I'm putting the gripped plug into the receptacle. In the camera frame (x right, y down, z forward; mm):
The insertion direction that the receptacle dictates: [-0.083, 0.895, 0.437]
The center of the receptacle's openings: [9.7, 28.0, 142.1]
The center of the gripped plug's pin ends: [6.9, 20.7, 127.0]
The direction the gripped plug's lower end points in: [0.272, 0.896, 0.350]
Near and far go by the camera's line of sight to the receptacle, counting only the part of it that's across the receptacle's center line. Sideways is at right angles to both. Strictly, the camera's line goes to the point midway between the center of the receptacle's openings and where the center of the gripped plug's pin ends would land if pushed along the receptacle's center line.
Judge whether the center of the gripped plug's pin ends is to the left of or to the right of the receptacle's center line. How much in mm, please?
2.5 mm left
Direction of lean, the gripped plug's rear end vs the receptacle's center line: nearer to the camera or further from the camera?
Further
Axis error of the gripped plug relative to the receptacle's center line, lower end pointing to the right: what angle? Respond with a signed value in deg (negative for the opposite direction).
+21.0
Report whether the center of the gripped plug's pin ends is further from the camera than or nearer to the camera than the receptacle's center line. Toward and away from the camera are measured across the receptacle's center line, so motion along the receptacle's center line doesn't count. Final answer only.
Nearer
